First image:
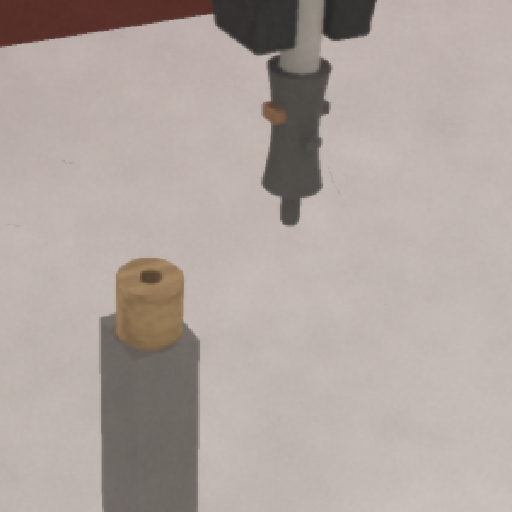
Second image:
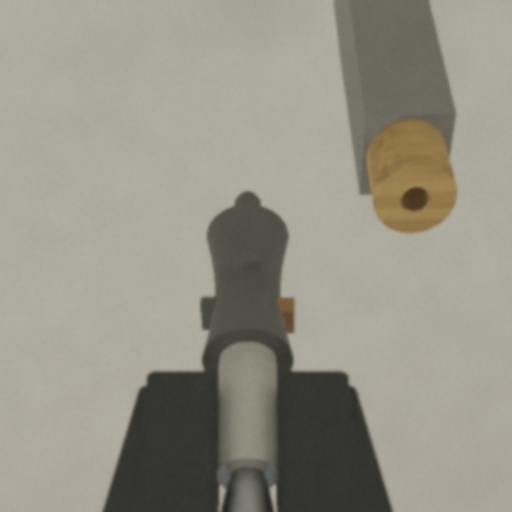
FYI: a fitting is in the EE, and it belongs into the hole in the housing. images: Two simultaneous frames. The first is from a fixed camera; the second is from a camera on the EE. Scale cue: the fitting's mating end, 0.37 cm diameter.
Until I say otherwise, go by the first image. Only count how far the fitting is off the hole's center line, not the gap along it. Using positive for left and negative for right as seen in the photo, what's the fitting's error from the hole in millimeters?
-24 mm
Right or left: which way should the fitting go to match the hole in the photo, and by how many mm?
Left, 24 mm
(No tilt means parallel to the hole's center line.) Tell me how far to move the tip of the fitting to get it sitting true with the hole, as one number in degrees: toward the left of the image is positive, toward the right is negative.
2°
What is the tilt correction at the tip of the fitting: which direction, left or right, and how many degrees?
Left, 2°
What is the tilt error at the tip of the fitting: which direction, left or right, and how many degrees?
Right, 2°
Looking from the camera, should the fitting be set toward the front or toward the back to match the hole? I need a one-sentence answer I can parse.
It should be set toward the front.
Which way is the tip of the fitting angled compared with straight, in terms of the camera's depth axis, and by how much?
Toward the camera, 4°
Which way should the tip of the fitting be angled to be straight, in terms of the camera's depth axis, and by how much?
Away from the camera, 4°
